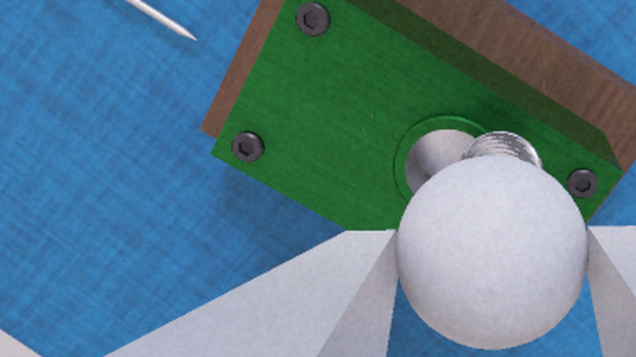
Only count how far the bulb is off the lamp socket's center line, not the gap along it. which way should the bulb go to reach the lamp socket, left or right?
left

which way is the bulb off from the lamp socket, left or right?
right

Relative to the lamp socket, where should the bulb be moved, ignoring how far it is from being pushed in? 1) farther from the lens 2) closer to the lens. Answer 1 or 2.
1

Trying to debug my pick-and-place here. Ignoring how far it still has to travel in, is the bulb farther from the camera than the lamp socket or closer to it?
Closer

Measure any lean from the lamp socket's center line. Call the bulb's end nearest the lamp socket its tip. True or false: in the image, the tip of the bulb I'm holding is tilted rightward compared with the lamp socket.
True
